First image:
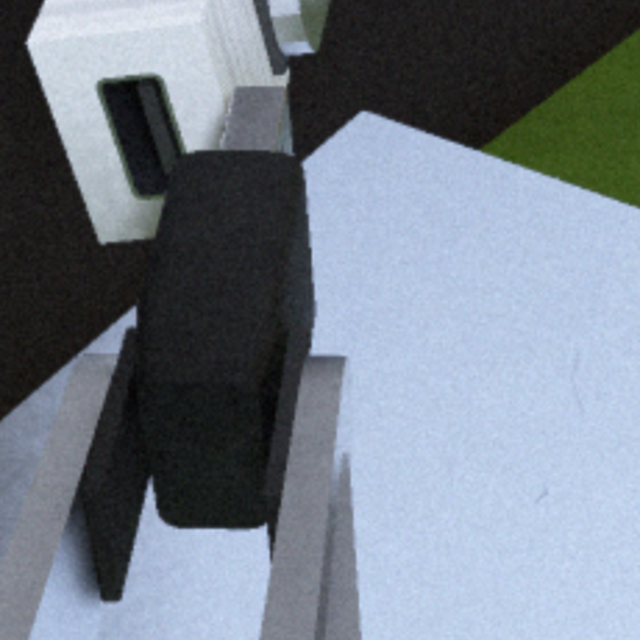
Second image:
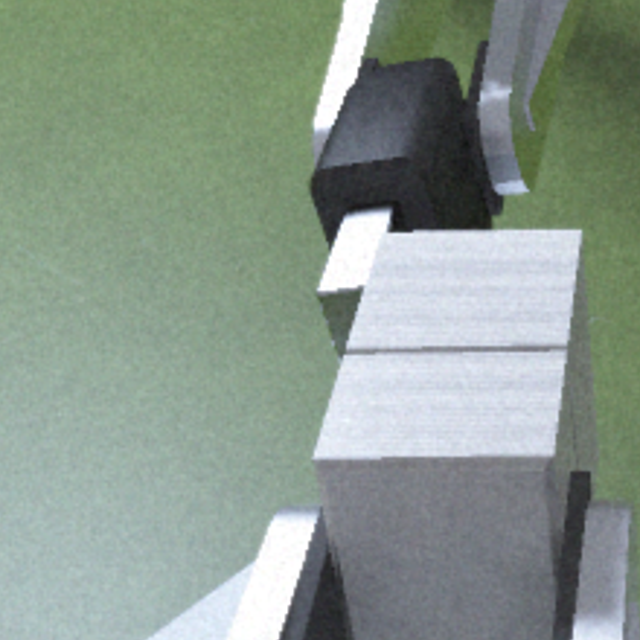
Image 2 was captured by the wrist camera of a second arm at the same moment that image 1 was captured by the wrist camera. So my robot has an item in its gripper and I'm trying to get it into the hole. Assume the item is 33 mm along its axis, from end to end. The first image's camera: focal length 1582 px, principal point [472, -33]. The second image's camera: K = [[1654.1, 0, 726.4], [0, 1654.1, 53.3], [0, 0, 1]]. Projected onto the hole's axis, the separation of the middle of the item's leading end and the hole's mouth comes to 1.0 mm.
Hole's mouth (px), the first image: [147, 138]
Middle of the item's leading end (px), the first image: [265, 139]
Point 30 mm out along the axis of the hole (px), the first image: [66, 406]
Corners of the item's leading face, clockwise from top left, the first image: [233, 84], [287, 84], [296, 193], [245, 192]
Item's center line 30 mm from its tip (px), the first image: [213, 419]
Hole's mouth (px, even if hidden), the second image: [494, 348]
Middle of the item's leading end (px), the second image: [364, 351]
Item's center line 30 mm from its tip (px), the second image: [425, 147]
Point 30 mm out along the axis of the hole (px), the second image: [533, 136]
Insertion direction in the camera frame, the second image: [0.00, 0.50, -0.87]
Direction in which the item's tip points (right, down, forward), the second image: [0.00, 0.48, -0.88]
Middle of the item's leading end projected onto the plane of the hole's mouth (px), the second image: [361, 359]
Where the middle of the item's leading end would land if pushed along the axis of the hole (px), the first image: [267, 132]
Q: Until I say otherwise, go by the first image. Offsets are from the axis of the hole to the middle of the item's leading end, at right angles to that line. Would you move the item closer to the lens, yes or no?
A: No
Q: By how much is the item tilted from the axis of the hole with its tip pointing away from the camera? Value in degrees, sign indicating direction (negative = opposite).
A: -1.3
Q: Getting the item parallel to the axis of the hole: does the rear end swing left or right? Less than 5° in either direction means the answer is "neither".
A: neither
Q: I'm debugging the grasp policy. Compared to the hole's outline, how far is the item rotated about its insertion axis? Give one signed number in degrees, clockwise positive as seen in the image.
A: 8.5°
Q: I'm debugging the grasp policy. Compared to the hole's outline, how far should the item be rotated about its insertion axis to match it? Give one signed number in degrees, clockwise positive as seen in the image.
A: -8.5°
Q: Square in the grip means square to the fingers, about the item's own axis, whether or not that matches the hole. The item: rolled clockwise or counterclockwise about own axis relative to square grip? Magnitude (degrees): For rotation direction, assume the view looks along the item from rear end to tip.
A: 0.0°
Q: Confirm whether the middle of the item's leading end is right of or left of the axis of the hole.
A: Right
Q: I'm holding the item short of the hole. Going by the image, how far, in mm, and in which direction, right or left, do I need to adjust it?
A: 10 mm, left
